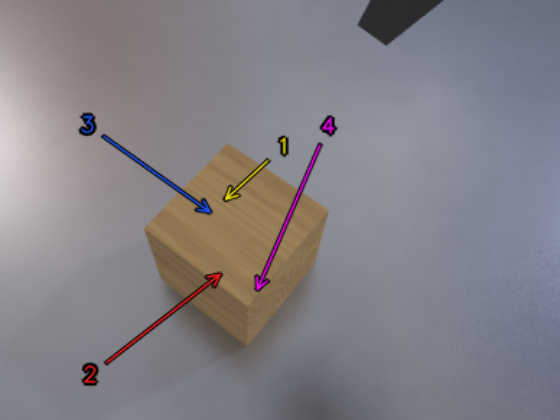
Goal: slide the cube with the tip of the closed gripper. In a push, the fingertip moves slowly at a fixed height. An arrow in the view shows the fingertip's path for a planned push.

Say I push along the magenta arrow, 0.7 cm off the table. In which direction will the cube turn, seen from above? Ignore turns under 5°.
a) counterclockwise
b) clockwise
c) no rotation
b
